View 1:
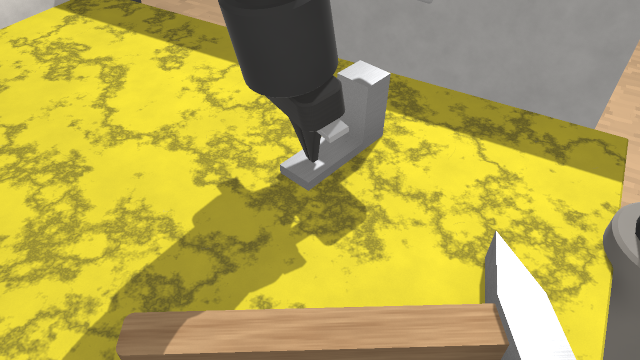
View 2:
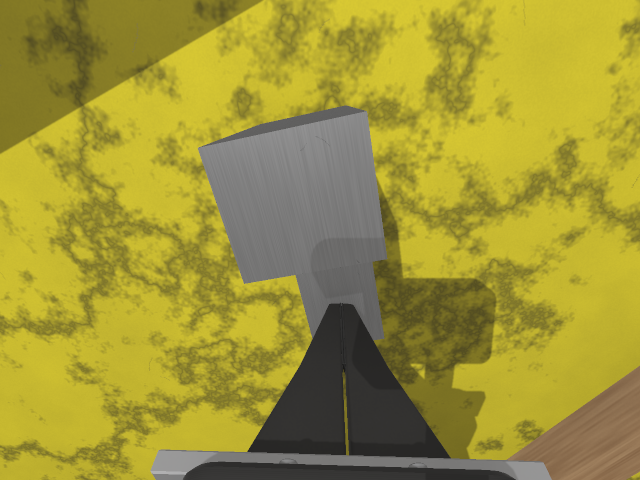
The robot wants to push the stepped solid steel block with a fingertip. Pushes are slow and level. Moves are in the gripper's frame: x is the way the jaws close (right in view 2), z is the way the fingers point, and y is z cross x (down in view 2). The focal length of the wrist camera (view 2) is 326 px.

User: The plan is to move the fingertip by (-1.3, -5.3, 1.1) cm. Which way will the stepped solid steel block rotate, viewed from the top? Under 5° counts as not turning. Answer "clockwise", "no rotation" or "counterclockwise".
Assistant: no rotation

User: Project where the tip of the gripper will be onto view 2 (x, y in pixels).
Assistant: (314, 192)

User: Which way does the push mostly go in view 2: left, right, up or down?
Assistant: up

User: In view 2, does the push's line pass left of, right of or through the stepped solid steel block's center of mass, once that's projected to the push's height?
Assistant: Through it

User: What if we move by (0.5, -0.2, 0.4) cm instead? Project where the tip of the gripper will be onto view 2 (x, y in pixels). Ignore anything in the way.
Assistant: (351, 297)

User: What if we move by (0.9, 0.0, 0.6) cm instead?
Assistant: (359, 298)
